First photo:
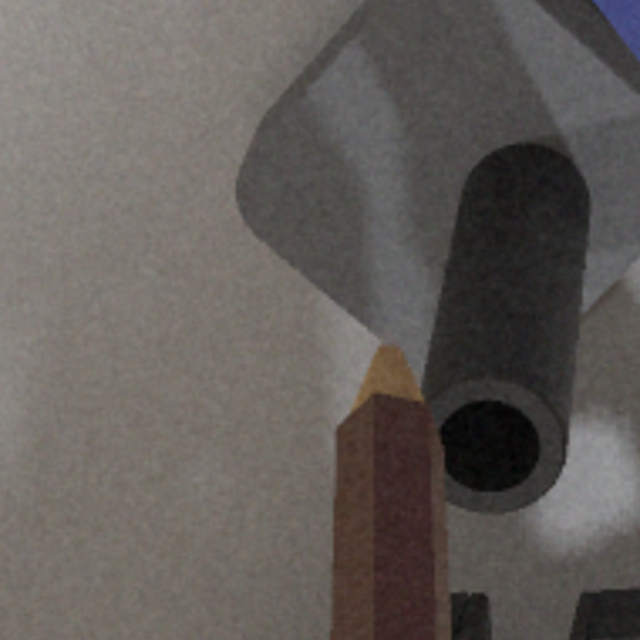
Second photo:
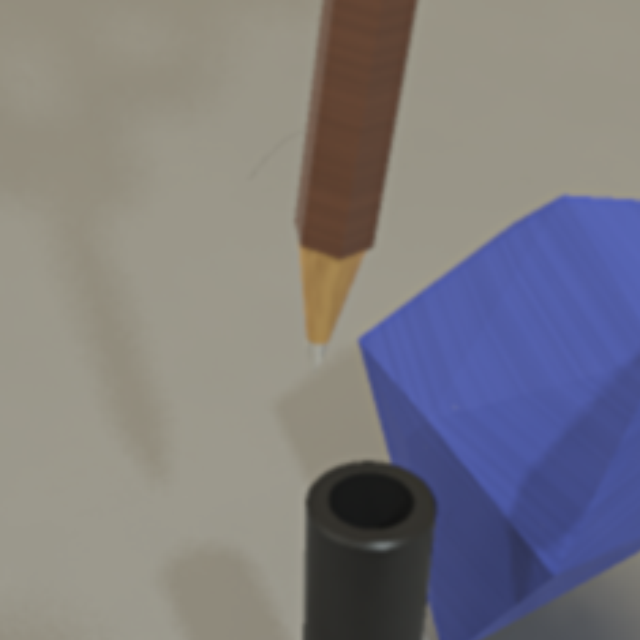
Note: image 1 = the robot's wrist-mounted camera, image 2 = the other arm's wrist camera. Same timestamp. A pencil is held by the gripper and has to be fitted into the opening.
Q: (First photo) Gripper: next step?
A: Swing the pencil's back end 6.5° left, pivoting on its leading end. Shift the pencil 10.0 mm right and 11.6 mm away from the camera. Then guide it straight in.
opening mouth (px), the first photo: (488, 446)
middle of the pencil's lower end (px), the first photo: (389, 333)
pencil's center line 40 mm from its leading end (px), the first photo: (391, 604)
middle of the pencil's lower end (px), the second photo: (313, 368)
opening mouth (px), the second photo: (371, 500)
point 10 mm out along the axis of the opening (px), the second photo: (376, 424)
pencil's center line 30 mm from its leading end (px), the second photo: (351, 116)
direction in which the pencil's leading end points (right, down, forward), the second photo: [-0.14, 0.69, 0.71]
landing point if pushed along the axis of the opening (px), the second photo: (312, 414)
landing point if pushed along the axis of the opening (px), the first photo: (396, 302)
